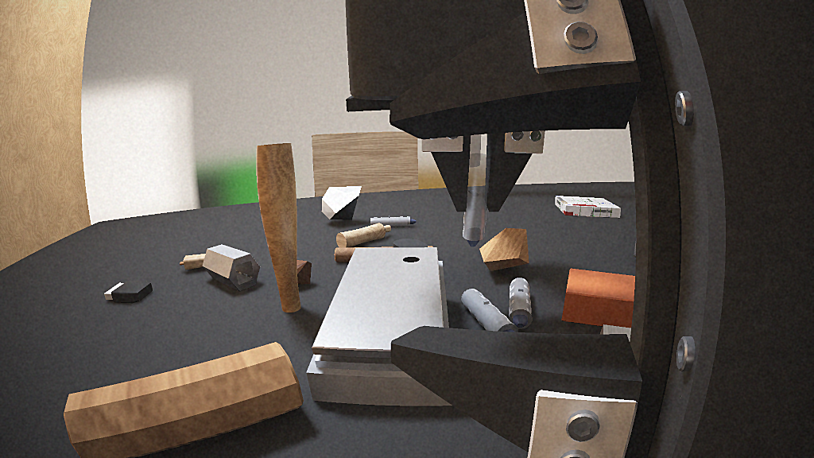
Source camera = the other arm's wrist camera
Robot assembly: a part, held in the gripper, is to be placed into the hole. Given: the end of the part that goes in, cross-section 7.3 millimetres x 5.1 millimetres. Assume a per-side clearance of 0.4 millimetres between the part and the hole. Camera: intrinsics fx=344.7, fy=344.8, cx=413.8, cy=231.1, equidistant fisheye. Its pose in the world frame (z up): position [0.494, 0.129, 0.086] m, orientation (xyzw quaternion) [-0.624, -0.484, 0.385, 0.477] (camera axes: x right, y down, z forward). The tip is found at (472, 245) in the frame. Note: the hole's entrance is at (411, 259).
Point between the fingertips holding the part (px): (475, 206)
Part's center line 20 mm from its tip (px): (475, 210)
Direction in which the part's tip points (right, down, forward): [0.02, 0.87, 0.49]
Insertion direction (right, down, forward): [0.02, 0.93, 0.36]
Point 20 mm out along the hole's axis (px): (410, 221)
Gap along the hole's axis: 2.9 mm
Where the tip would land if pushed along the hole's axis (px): (472, 250)

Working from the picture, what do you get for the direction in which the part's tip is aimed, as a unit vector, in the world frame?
[-0.26, 0.06, -0.97]

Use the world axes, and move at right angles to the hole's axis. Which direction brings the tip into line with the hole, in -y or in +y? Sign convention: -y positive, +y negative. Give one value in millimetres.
33.1

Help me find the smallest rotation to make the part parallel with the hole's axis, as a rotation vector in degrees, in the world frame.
[-2, -9, 0]

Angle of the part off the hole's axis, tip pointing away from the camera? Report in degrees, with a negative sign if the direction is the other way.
9

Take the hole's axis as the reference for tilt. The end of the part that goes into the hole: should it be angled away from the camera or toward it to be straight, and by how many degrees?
Toward the camera, 9°

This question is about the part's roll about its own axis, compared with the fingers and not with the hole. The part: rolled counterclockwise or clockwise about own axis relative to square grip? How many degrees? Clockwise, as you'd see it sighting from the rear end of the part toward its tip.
Unclear from this view: somewhere between 9° clockwise and 25° counterclockwise. I'd look again from closer, or from another side.

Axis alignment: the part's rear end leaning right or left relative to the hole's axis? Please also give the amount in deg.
1° right

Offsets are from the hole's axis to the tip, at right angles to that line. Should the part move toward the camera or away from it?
toward

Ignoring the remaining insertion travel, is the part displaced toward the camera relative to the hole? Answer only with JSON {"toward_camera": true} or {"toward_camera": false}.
{"toward_camera": false}

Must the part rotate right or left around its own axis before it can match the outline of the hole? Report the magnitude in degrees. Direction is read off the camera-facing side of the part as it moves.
Hard to tell from this view: probably between 36° left and 2° left. A closer look or another angle would help.
